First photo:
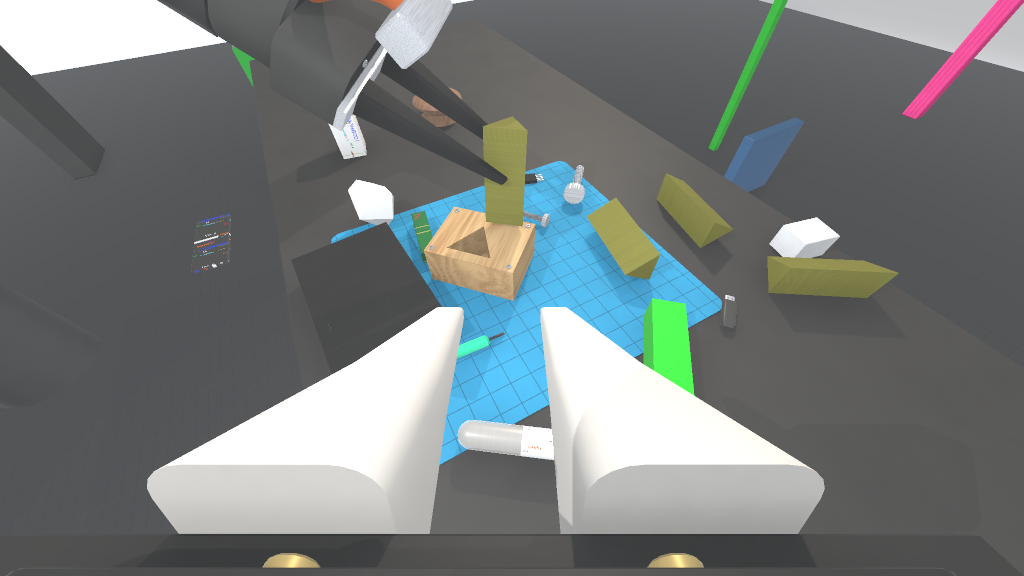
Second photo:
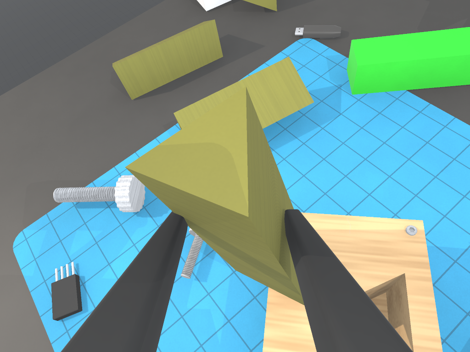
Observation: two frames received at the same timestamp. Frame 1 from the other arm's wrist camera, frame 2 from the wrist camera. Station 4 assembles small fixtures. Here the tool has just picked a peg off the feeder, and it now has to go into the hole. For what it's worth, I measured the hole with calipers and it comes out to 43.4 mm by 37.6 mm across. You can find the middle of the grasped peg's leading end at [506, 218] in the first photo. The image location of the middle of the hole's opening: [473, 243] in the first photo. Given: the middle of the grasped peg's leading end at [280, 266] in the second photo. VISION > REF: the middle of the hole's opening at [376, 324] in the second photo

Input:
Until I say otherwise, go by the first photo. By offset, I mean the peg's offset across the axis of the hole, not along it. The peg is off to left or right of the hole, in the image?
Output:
Right
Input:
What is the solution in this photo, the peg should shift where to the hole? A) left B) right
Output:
A
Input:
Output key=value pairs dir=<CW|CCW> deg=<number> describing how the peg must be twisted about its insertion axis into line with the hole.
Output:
dir=CW deg=8
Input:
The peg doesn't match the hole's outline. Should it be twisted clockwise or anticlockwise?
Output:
clockwise
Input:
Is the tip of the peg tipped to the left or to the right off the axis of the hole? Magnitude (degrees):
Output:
left, 3°
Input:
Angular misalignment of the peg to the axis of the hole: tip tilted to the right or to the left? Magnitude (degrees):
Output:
left, 3°
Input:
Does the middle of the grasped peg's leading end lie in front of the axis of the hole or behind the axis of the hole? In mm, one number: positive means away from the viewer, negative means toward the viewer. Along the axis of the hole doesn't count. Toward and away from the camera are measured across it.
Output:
27.0
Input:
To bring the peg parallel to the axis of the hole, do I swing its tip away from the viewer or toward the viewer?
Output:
away
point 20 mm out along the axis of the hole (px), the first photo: [471, 227]
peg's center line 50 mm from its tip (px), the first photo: [506, 168]
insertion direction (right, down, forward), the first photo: [0.02, 0.62, 0.79]
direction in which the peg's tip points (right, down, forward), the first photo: [-0.02, 0.73, 0.68]
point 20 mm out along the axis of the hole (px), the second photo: [388, 316]
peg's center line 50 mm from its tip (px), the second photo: [248, 218]
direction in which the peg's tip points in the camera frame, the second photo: [0.31, 0.51, 0.80]
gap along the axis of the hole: 3.5 mm
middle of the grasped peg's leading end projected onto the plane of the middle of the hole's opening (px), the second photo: [281, 268]
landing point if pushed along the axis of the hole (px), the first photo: [506, 221]
